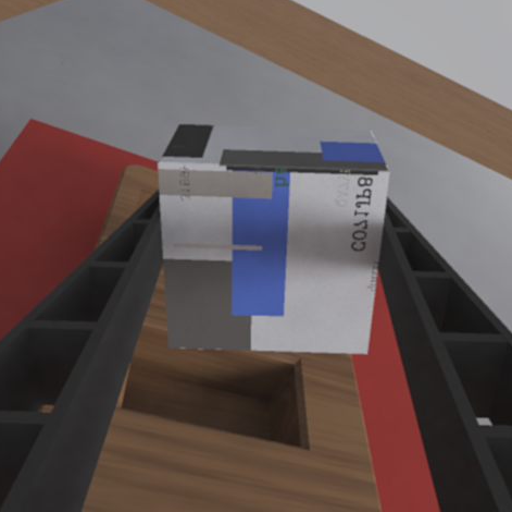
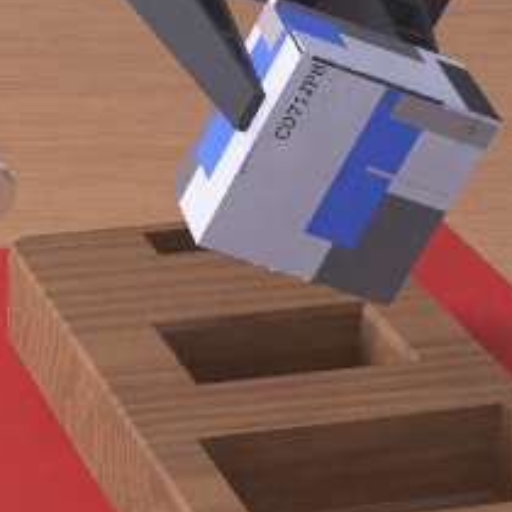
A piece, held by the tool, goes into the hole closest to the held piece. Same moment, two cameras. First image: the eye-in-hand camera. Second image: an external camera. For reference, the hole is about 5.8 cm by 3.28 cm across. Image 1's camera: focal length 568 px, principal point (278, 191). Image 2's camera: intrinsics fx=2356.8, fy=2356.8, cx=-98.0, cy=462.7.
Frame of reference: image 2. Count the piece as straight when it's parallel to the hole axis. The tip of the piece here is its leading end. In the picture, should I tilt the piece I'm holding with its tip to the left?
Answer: No
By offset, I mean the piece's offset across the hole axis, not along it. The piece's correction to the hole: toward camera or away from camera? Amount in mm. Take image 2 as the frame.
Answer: Away from camera, 4 mm.
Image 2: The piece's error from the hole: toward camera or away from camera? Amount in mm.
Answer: Toward camera, 4 mm.
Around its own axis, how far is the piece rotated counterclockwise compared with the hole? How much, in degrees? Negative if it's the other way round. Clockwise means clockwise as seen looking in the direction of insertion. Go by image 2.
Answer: -5
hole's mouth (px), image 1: (219, 379)
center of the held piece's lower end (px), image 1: (269, 318)
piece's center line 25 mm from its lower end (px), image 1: (271, 247)
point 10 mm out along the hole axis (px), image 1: (230, 360)
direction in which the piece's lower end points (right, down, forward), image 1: [-0.03, 0.91, 0.41]
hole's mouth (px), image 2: (284, 341)
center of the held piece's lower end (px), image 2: (278, 245)
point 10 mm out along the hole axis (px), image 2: (287, 307)
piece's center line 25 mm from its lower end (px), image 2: (325, 164)
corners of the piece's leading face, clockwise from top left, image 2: (169, 183), (355, 244), (388, 307), (196, 245)
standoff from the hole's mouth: 29 mm
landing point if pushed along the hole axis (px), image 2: (269, 347)
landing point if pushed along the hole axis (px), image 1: (234, 376)
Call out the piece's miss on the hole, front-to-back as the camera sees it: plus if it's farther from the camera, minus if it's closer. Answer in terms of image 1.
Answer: +4 mm
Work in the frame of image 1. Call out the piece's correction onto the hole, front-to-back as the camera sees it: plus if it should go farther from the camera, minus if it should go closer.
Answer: -4 mm
